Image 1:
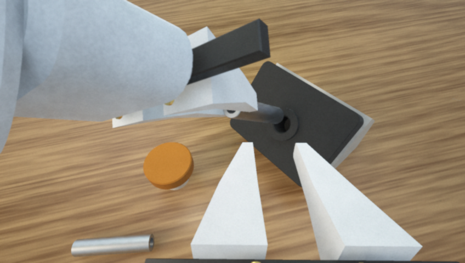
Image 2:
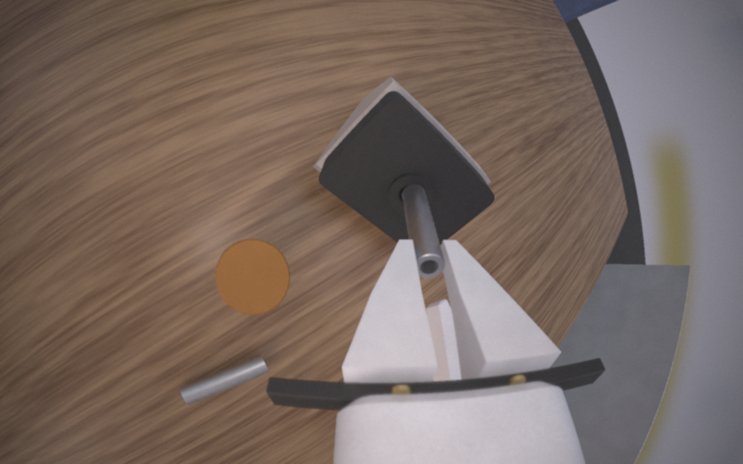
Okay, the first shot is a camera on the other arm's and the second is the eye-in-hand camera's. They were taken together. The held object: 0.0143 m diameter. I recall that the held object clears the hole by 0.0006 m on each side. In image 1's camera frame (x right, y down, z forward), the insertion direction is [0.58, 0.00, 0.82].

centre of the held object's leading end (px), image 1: (276, 115)
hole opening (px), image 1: (281, 124)
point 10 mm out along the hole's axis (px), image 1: (276, 123)
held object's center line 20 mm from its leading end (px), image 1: (265, 113)
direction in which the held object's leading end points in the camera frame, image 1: [0.58, 0.00, 0.82]
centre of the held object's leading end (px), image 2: (413, 194)
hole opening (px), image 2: (410, 196)
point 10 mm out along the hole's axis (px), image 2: (412, 203)
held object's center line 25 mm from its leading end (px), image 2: (418, 216)
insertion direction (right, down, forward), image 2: [0.01, -0.58, 0.81]
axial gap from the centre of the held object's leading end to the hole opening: 10.5 mm
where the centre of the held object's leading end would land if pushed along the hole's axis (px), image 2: (411, 186)
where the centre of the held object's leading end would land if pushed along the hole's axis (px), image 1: (280, 116)
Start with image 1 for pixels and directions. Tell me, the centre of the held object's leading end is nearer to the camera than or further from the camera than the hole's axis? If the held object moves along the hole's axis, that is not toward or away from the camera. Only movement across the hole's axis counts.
further
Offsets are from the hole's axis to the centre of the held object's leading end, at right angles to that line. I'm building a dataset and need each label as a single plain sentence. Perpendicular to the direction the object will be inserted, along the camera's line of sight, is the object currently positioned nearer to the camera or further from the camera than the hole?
It is positioned further from the camera.
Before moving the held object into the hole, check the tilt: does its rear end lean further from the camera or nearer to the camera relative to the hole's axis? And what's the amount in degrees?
0 degrees
